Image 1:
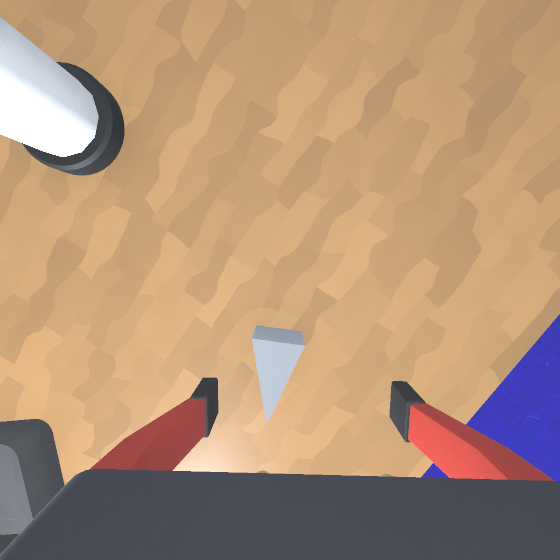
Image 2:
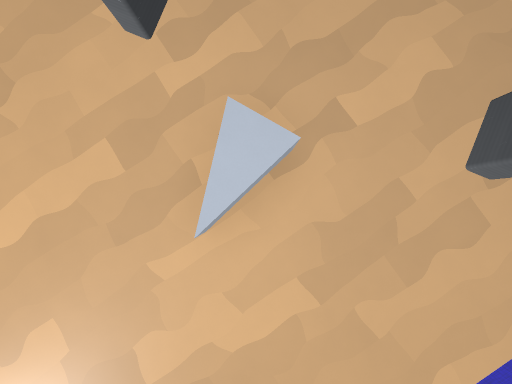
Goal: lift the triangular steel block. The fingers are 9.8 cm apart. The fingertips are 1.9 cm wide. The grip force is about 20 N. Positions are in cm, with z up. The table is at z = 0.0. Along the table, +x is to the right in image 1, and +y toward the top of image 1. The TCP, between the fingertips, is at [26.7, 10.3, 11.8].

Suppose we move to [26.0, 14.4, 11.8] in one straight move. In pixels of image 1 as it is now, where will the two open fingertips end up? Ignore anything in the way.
[203, 325] and [381, 328]

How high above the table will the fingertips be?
11.8 cm

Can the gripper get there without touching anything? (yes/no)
yes

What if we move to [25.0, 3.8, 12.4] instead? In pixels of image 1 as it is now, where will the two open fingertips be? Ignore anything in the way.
[189, 506] and [359, 511]

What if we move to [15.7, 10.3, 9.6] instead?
[63, 375] and [209, 377]

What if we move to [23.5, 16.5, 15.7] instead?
[107, 302] and [357, 306]

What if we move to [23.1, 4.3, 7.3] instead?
[189, 434] and [315, 437]

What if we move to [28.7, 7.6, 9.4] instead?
[258, 412] and [403, 415]

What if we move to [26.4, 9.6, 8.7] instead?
[226, 379] and [367, 382]

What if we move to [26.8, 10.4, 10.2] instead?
[226, 379] and [381, 382]

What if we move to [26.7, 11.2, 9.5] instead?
[226, 363] and [376, 365]
